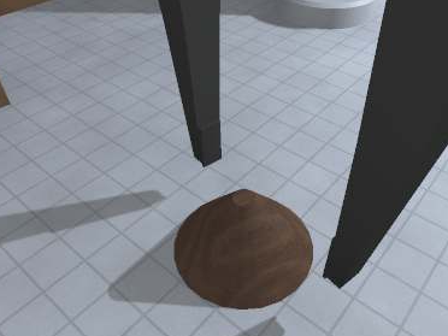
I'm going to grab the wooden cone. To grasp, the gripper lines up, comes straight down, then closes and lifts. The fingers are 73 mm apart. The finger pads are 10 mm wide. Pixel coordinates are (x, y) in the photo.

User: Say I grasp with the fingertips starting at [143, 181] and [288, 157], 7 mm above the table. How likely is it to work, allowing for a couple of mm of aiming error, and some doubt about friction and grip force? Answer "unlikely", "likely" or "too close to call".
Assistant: unlikely
